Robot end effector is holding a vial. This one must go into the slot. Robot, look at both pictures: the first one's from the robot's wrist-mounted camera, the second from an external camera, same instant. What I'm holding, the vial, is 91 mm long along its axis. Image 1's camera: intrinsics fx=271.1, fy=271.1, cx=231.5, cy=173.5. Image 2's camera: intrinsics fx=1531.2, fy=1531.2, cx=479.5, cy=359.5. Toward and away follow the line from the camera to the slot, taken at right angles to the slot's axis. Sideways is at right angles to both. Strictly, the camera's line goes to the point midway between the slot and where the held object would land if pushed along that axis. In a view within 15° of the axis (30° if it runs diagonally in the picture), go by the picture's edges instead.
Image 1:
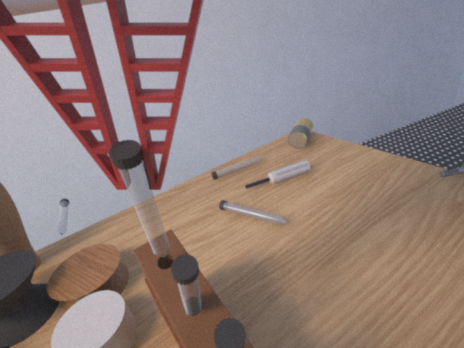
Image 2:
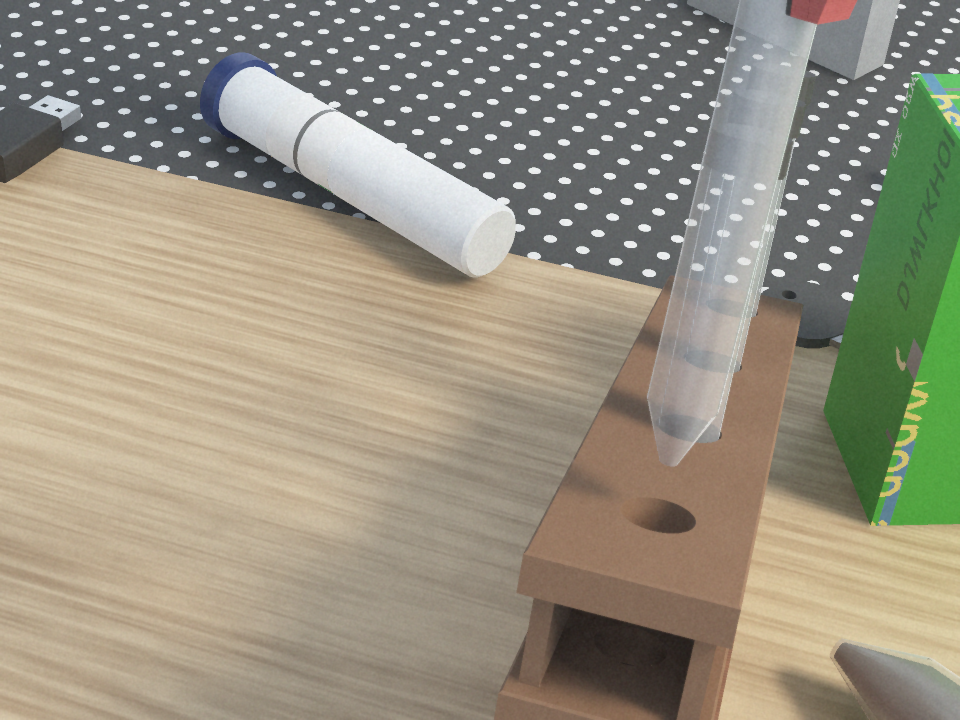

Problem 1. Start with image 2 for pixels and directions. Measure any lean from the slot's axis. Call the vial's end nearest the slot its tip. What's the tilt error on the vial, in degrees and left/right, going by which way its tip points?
2° left
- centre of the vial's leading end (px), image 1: (164, 255)
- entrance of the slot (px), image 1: (165, 261)
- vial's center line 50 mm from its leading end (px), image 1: (146, 209)
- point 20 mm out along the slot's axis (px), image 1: (160, 246)
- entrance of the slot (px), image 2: (658, 515)
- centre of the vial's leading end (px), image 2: (668, 462)
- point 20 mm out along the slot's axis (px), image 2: (684, 389)
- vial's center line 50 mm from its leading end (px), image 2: (750, 124)
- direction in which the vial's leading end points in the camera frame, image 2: [-0.17, 0.92, 0.36]
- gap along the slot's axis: 8 mm
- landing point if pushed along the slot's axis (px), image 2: (657, 513)
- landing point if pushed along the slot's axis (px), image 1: (166, 261)
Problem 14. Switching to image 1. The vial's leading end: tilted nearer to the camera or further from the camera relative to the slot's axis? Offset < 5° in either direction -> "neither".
neither
